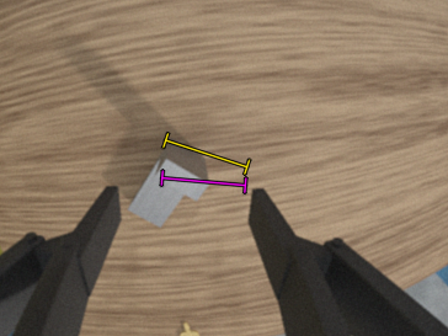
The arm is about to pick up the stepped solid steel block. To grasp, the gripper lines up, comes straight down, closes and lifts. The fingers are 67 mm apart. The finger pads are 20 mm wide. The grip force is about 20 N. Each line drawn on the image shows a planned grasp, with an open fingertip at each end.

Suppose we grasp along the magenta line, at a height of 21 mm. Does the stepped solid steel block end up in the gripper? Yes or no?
No
